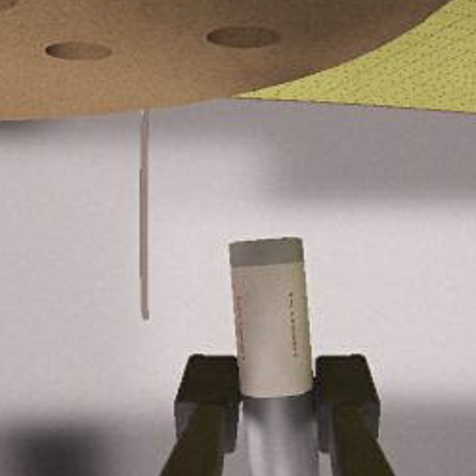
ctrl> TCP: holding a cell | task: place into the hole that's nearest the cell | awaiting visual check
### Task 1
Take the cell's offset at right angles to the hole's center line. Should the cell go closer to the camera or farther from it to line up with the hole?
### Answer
Closer

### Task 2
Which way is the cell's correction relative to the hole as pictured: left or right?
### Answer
Left

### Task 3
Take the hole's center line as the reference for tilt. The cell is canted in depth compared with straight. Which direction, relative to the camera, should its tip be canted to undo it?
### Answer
Toward the camera

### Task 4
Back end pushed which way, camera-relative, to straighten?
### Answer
Away from the camera.

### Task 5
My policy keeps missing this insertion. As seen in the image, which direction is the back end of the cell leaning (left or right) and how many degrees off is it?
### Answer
Right, 4 degrees
